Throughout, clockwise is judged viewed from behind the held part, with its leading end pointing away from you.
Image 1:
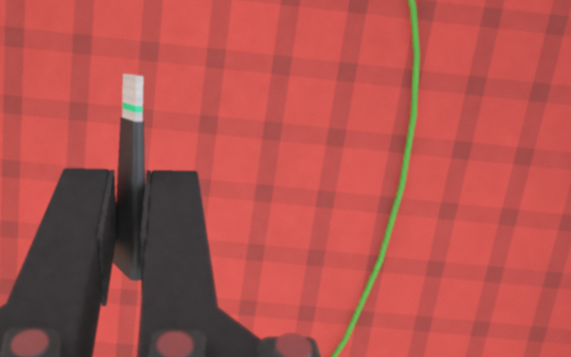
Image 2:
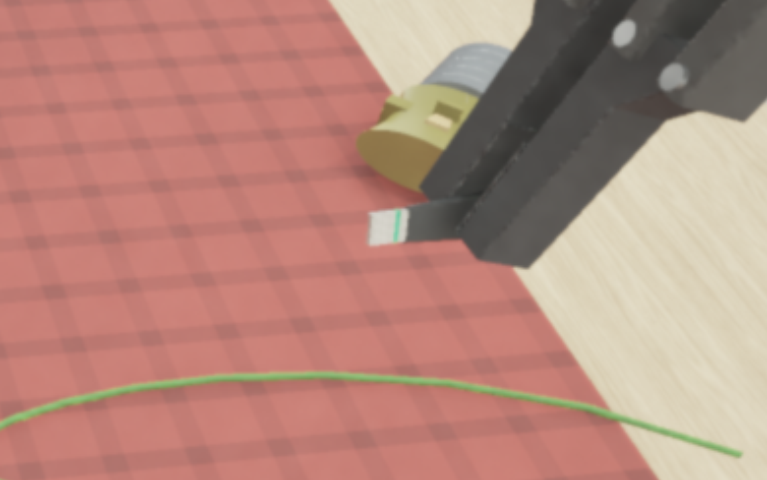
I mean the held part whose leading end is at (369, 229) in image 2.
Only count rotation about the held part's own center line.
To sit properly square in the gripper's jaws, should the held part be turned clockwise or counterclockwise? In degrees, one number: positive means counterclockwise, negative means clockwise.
26
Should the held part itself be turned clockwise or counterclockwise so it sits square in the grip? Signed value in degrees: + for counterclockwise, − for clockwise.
26
